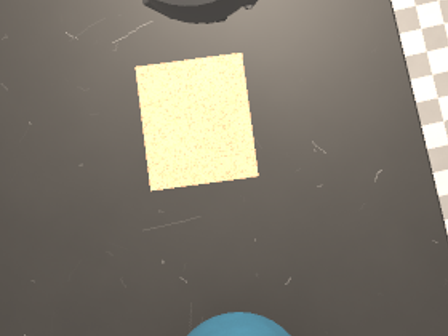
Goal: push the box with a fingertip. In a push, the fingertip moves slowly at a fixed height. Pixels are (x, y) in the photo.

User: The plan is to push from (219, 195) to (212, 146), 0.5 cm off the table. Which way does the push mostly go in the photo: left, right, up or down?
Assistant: up

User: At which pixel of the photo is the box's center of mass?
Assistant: (202, 118)

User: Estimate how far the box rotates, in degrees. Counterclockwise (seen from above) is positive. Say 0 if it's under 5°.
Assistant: 0
